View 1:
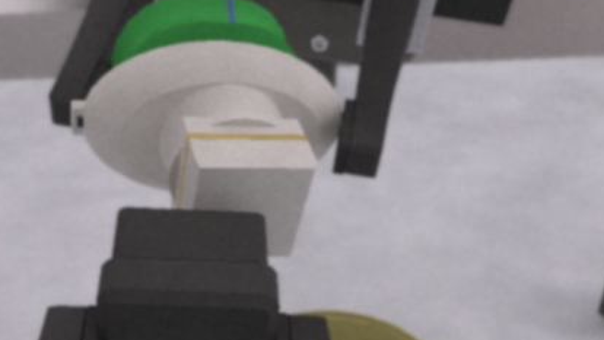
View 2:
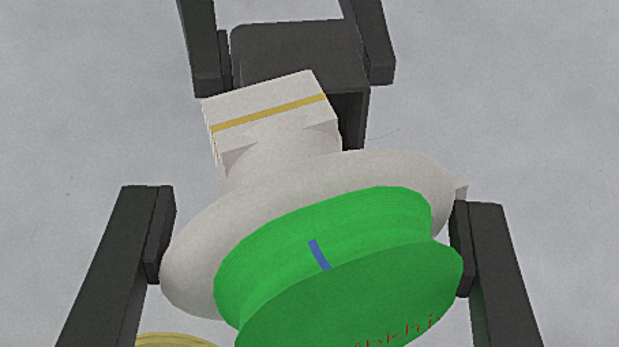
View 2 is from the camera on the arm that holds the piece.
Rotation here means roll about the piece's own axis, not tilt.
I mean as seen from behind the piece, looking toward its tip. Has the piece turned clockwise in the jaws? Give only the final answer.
no
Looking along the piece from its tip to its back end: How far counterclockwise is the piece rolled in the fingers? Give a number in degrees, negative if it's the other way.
-5
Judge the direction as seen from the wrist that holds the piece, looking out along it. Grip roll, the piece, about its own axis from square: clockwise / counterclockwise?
counterclockwise
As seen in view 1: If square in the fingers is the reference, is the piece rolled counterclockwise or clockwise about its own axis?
clockwise
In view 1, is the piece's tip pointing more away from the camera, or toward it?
toward
